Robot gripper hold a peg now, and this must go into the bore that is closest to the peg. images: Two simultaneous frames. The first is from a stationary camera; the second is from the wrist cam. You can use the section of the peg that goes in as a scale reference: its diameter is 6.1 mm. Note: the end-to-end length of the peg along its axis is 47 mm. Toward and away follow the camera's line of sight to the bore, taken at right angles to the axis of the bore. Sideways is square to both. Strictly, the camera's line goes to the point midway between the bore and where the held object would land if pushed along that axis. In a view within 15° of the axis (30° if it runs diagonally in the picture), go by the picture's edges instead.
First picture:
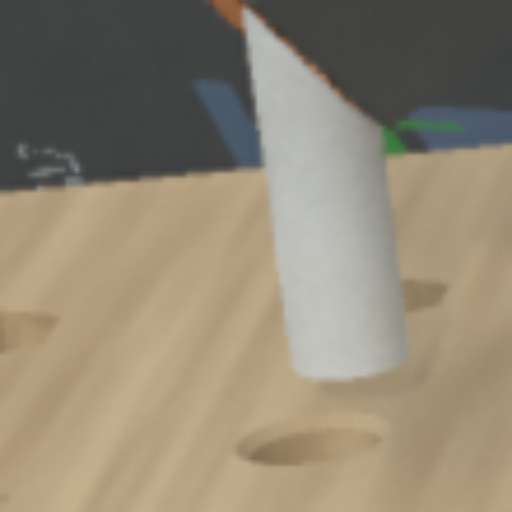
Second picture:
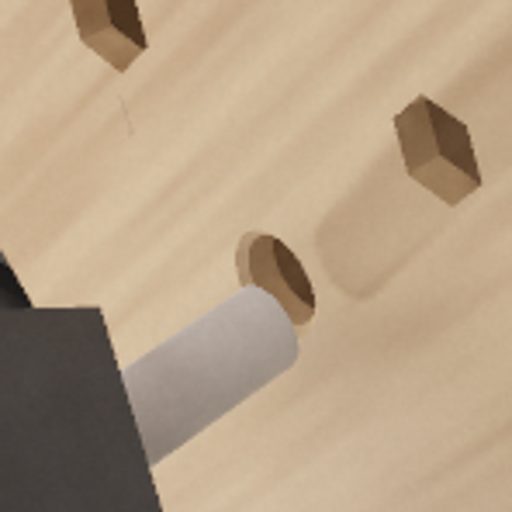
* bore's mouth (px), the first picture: (313, 438)
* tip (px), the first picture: (350, 358)
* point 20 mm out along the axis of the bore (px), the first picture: (254, 60)
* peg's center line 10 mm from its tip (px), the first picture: (326, 172)
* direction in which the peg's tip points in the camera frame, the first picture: [0.14, 0.94, 0.30]
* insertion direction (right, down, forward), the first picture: [0.15, 0.96, 0.25]
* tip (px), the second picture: (267, 326)
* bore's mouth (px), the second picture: (275, 284)
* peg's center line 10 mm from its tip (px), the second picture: (160, 401)
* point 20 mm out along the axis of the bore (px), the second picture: (59, 420)
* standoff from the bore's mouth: 4 mm
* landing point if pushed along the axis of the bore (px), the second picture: (303, 303)
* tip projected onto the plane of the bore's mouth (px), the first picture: (361, 424)
